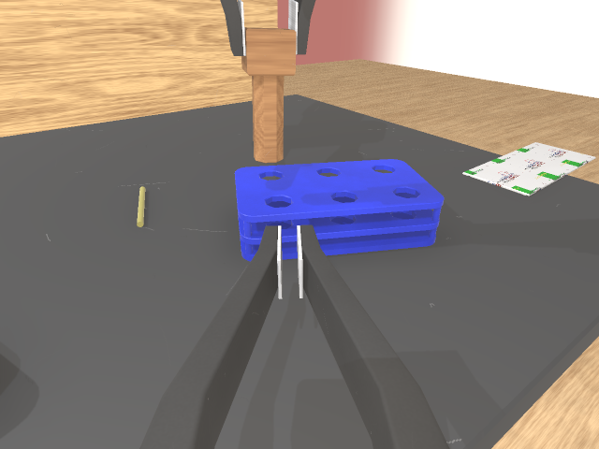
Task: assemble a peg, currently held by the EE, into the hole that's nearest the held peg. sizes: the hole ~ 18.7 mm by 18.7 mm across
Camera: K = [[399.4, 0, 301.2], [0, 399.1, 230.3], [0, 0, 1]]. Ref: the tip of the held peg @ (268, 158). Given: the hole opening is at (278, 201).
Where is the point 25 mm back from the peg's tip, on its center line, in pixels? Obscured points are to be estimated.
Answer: (268, 120)

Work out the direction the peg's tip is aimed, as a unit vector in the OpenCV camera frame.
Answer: [-0.03, 0.88, 0.47]

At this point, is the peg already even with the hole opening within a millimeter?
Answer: no

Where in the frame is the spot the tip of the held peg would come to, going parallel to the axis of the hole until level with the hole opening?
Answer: (269, 201)

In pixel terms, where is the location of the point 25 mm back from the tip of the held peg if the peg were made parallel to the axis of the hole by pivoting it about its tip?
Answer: (267, 121)

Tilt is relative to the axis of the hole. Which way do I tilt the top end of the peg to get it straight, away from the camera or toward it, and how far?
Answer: Toward the camera, 2 degrees

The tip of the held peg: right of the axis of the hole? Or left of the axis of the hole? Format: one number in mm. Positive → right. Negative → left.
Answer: -6.6

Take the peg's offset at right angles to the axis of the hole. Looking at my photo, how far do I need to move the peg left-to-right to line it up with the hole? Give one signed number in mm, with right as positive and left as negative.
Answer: +6.6 mm

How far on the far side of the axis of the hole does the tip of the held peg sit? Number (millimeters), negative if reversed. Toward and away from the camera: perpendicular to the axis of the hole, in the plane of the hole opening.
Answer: -0.2
